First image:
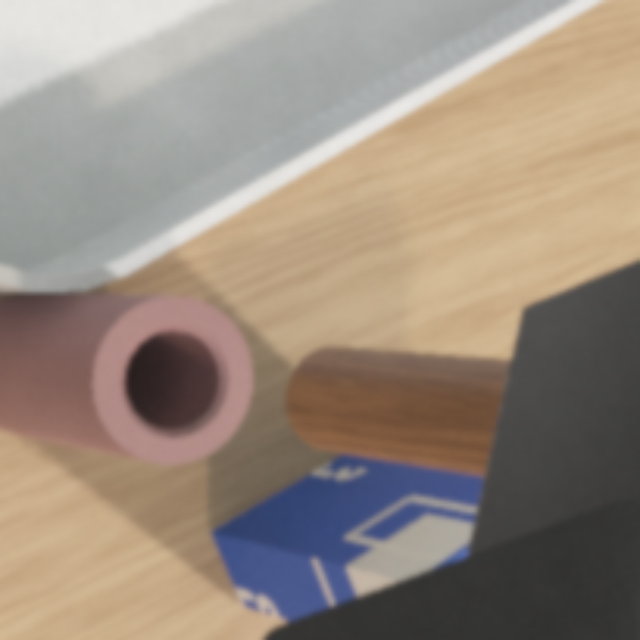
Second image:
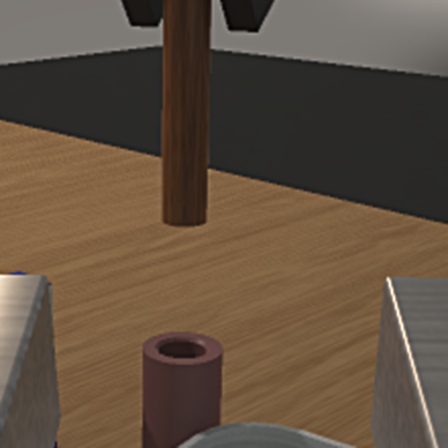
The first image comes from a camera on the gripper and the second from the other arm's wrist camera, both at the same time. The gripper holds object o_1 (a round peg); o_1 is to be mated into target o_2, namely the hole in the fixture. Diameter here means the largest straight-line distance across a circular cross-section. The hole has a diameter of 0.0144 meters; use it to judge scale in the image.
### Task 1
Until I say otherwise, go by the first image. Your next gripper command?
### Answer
It's lined up and straight, so push it straight in.
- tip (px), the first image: [332, 398]
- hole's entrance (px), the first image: [176, 380]
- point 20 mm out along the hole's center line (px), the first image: [249, 388]
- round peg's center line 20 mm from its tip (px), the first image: [430, 410]
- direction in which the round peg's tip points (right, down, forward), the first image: [-0.72, -0.06, 0.69]
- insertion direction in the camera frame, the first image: [-0.72, -0.06, 0.69]
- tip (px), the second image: [184, 220]
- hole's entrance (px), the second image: [182, 347]
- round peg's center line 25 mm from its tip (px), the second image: [185, 134]
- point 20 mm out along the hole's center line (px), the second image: [183, 284]
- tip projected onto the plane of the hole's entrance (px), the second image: [182, 347]
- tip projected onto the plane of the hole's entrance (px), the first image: [177, 380]

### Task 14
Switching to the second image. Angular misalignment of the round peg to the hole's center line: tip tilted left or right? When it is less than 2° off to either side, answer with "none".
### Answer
none
